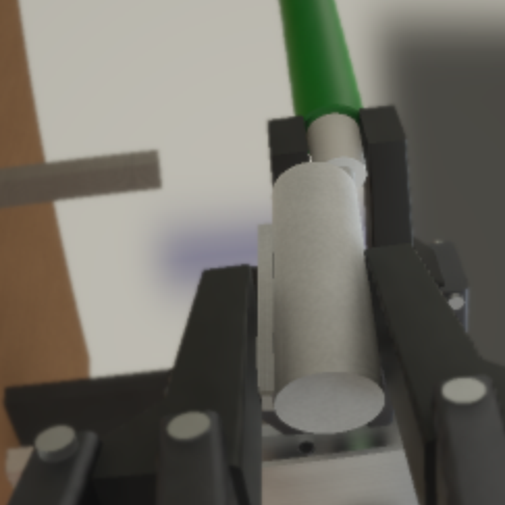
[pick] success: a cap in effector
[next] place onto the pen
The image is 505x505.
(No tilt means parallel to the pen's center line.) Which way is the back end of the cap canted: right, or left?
It's canted left.

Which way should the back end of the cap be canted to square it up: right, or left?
It should be canted right.

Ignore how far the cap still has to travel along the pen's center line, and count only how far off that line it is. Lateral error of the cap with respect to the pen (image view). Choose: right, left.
Left

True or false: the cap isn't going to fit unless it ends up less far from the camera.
False

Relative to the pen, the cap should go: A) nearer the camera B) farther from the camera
B

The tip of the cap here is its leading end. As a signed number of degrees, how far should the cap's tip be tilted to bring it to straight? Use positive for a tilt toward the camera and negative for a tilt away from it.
+5°

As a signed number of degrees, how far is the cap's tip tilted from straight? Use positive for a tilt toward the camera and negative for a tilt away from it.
-5°

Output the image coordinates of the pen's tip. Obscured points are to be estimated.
[347, 207]

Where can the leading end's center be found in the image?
[314, 194]

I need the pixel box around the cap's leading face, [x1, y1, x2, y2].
[271, 160, 356, 225]

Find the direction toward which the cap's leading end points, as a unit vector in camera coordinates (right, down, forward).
[-0.05, -0.75, 0.67]

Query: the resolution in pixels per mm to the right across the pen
4.9

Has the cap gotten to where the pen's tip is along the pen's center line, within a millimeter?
No

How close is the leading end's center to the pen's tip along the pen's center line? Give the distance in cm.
0.50 cm

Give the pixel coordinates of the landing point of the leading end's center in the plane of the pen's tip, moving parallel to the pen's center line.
[311, 176]
